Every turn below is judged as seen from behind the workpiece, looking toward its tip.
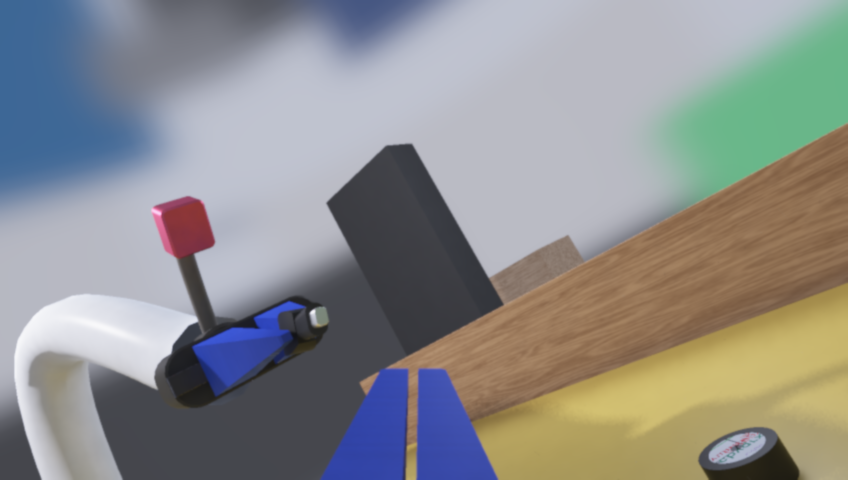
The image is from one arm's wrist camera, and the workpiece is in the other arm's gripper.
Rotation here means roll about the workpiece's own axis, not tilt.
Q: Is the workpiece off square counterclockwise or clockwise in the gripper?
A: counterclockwise
